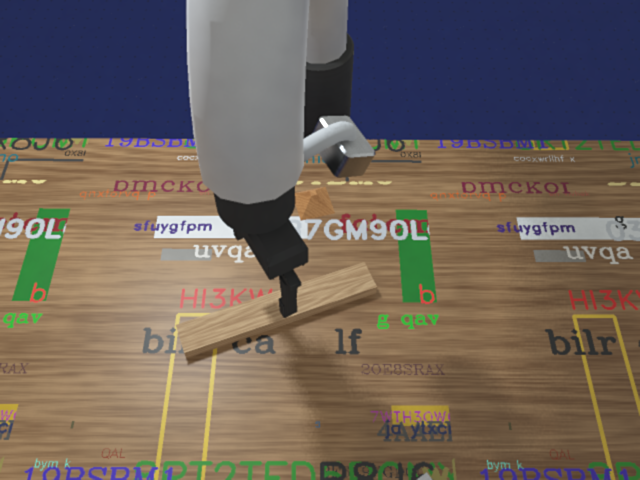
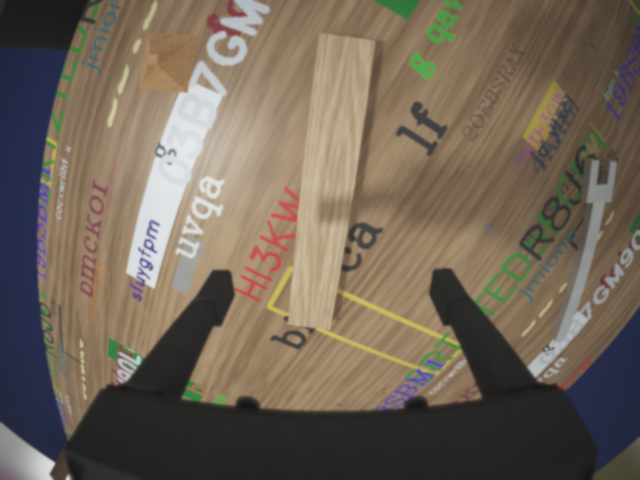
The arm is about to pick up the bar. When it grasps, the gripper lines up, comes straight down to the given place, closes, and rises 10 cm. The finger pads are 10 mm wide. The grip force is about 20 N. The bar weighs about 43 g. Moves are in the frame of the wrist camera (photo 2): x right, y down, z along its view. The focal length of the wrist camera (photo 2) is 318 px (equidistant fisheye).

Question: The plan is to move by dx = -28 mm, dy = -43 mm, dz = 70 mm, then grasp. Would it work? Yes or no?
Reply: No
